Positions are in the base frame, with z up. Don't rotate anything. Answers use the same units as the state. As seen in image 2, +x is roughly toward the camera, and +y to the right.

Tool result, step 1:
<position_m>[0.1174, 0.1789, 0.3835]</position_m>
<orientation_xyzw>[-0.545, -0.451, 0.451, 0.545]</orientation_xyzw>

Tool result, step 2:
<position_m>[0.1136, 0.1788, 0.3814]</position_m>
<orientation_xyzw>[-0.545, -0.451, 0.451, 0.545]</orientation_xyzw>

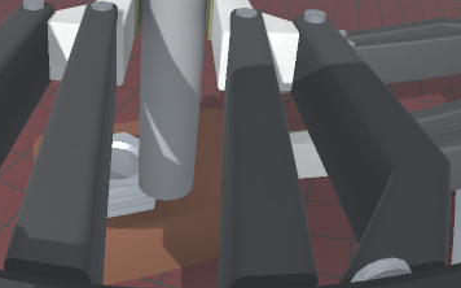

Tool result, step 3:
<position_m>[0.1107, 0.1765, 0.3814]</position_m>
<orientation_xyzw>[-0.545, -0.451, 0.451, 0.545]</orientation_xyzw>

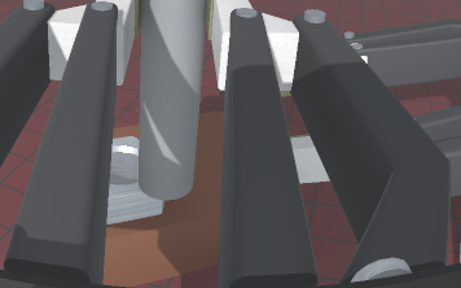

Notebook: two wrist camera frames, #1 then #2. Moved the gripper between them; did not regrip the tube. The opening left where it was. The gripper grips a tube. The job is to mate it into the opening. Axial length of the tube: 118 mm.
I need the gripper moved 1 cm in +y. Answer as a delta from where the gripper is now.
[0.0000, 0.0100, 0.0000]

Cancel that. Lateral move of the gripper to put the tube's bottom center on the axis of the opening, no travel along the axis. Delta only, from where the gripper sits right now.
[-0.0120, -0.0146, 0.0000]

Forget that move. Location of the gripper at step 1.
[0.1174, 0.1789, 0.3835]
